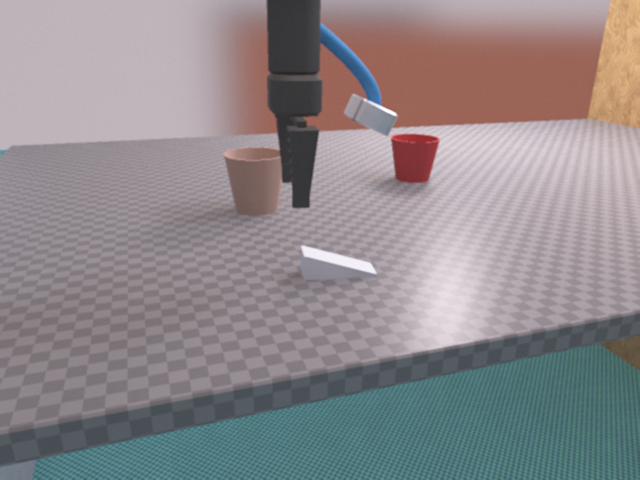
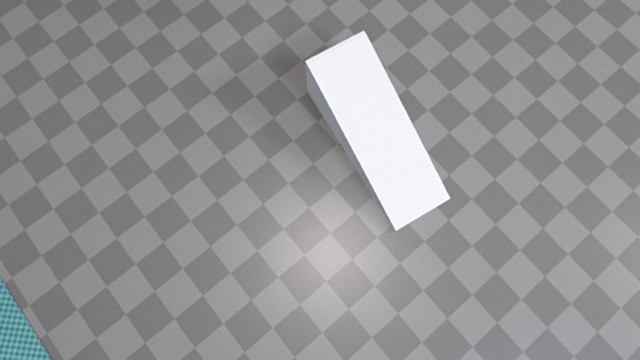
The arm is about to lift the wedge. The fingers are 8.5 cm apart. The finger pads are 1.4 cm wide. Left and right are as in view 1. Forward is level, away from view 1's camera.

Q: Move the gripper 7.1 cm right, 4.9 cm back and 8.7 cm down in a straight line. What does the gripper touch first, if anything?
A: The wedge
